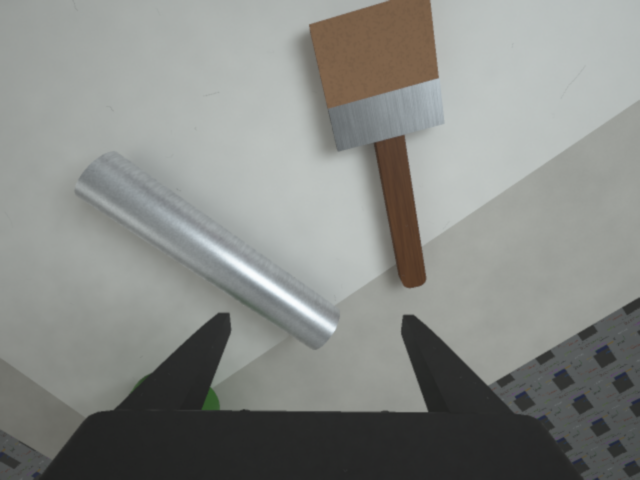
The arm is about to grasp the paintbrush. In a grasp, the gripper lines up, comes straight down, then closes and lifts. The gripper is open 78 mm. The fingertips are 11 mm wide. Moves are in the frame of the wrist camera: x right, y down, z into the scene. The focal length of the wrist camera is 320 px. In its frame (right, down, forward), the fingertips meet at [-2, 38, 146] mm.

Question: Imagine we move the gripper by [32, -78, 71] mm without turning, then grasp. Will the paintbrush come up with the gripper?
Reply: Yes.

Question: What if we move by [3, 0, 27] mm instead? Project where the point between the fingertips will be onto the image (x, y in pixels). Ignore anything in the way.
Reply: [322, 309]

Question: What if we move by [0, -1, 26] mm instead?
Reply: [316, 308]

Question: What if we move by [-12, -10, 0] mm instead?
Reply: [290, 300]

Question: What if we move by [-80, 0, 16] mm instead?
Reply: [158, 314]

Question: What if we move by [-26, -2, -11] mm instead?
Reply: [253, 323]

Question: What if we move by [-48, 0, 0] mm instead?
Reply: [210, 322]

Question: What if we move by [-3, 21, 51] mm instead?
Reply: [313, 335]
